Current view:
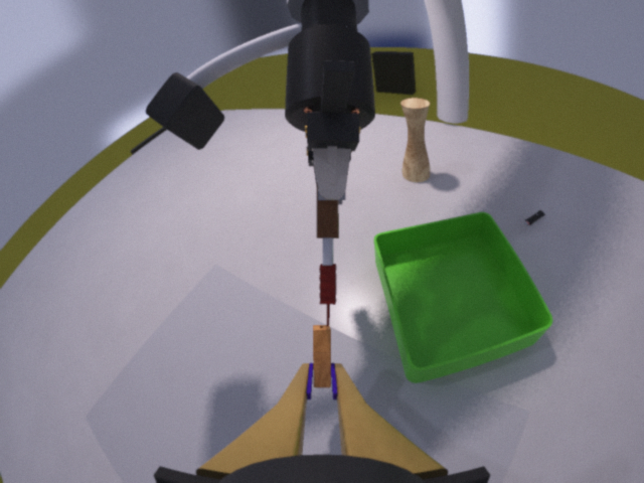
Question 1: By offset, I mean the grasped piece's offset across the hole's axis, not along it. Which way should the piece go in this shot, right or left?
It should go left.

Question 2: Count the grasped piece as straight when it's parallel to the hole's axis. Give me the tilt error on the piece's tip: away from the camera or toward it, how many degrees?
Away from the camera, 6°

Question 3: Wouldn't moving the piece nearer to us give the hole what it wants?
No

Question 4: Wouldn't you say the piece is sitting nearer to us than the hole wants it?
Yes

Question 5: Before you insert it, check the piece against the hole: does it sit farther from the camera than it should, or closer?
Closer
